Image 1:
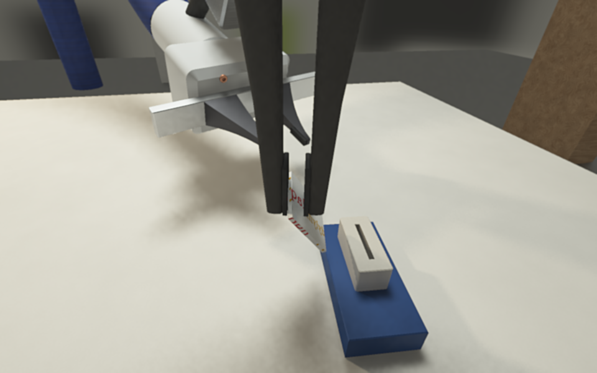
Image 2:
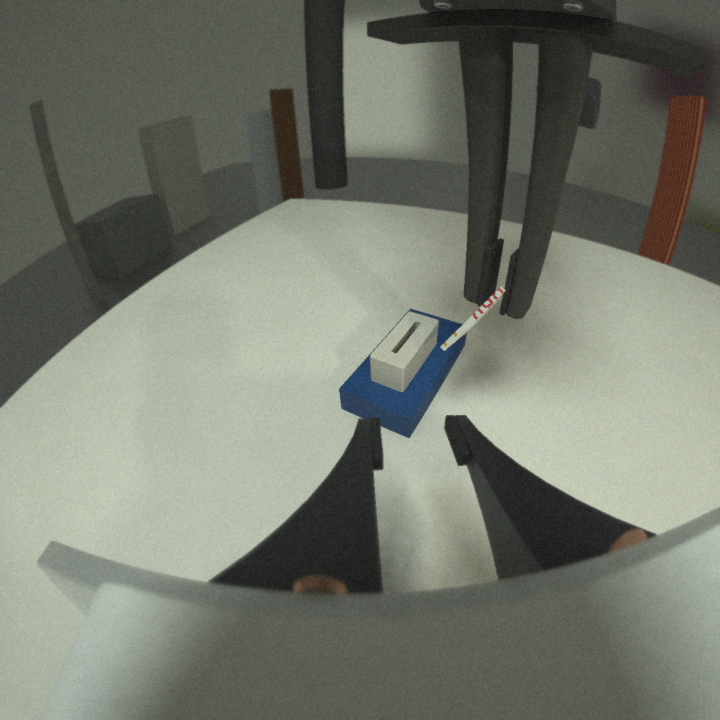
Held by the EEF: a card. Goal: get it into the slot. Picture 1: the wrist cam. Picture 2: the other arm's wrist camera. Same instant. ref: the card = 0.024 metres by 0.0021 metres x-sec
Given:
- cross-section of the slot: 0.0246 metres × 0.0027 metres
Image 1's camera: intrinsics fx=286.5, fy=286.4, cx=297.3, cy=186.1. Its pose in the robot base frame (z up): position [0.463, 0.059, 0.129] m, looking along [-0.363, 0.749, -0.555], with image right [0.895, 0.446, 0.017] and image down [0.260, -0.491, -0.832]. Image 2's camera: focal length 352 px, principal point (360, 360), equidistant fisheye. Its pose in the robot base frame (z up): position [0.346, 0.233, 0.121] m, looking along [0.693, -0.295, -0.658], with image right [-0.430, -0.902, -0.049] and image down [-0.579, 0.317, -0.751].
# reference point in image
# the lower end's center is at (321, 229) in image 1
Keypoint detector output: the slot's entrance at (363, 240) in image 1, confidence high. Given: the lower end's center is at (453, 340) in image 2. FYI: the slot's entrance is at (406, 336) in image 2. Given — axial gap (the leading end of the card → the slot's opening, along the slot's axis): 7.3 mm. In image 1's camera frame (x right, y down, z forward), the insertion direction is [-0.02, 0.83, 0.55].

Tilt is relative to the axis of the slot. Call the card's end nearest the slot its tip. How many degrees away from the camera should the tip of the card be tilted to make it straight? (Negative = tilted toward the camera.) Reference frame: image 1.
-23°
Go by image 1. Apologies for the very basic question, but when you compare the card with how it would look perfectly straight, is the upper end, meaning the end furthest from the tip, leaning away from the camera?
No
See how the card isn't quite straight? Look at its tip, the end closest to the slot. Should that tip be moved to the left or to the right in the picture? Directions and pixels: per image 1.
Left
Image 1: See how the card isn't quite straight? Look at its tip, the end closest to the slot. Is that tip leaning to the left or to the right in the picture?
Right
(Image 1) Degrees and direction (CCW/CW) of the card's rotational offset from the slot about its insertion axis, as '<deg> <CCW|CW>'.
8 CW
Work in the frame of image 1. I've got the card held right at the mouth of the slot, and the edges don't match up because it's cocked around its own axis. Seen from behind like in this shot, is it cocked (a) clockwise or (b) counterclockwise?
a
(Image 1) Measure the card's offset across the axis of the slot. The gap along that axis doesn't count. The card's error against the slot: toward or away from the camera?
Toward
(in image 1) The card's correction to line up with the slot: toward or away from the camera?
Away
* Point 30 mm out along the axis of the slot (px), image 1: (373, 190)
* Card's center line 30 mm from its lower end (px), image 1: (292, 196)
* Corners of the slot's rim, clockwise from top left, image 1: (354, 224), (359, 223), (374, 259), (369, 259)
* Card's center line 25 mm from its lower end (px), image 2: (496, 297)
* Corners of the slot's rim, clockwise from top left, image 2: (415, 321), (421, 322), (396, 353), (390, 351)
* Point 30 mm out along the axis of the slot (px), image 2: (408, 274)
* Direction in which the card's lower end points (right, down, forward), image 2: [-0.50, 0.59, 0.64]
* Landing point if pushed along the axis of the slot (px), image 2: (451, 354)
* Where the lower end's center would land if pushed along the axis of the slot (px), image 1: (321, 240)
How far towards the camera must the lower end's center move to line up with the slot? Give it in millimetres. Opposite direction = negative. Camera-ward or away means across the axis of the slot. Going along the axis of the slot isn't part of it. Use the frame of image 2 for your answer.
-8.9
